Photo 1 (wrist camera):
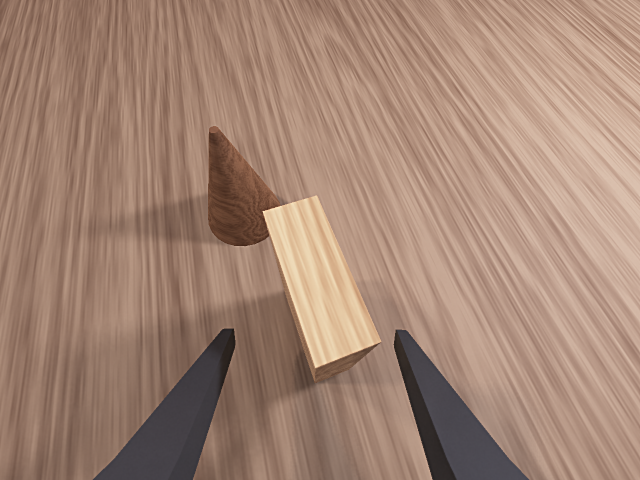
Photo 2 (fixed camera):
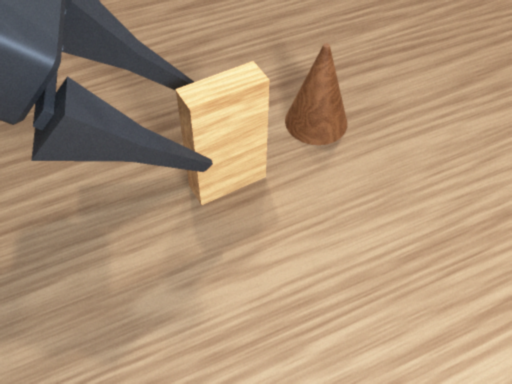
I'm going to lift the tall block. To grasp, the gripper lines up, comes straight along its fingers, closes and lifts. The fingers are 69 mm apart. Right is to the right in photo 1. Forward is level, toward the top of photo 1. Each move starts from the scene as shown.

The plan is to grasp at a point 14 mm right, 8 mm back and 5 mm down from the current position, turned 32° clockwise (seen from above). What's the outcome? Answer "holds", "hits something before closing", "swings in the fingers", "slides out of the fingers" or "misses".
slides out of the fingers

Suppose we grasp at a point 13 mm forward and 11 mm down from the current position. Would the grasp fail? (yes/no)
no

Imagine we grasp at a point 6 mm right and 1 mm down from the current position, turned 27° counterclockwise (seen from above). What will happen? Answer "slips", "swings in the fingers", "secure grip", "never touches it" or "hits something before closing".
secure grip

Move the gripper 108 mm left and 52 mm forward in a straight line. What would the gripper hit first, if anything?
The tall block

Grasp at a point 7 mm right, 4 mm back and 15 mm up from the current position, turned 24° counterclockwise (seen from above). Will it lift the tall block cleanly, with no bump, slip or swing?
Yes

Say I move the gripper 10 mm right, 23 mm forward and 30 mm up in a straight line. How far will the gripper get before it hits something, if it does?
All the way

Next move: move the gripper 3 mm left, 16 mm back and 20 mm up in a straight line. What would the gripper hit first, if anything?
Nothing

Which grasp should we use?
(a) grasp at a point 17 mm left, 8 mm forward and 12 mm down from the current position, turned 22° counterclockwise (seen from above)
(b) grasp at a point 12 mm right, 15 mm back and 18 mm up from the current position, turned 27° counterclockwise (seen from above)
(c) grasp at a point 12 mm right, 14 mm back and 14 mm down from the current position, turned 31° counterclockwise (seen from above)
(a)

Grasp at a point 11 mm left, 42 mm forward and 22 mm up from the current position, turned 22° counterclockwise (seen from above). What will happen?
It's held firmly, and lifts cleanly.

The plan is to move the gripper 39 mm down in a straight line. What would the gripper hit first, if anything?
Nothing
